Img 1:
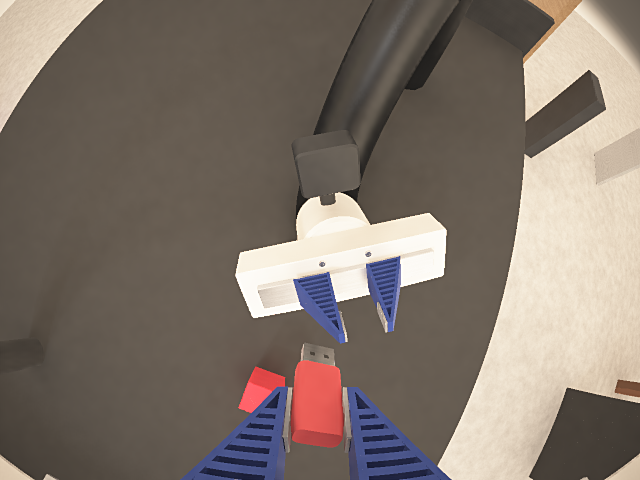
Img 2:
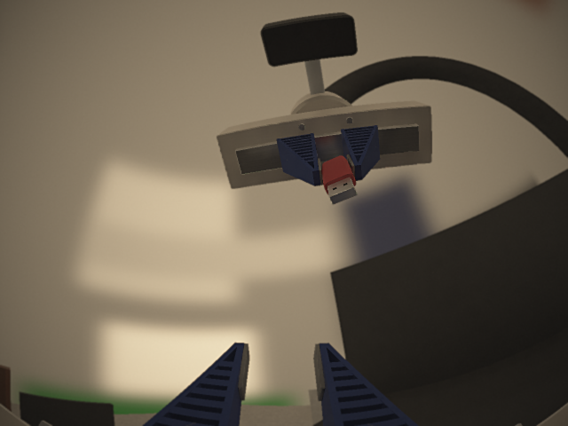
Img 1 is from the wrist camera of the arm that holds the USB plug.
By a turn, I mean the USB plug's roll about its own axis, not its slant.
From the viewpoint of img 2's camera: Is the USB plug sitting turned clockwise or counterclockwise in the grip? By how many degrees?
16° counterclockwise
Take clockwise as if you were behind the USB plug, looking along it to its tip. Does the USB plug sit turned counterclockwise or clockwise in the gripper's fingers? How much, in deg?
16° clockwise
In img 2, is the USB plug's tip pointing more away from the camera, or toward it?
toward
